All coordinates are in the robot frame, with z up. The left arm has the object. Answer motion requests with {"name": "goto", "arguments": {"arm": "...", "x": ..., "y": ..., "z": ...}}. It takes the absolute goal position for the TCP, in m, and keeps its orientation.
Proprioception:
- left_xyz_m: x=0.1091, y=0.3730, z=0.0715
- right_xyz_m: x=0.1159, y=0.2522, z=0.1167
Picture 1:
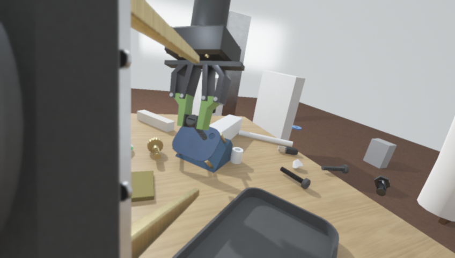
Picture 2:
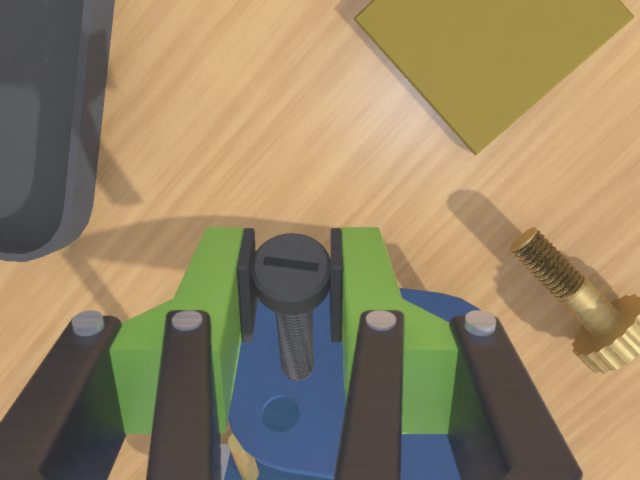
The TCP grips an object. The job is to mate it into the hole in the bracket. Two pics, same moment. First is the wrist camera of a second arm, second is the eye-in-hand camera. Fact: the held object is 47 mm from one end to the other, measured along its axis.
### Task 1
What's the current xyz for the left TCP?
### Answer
x=0.1091, y=0.3730, z=0.0715
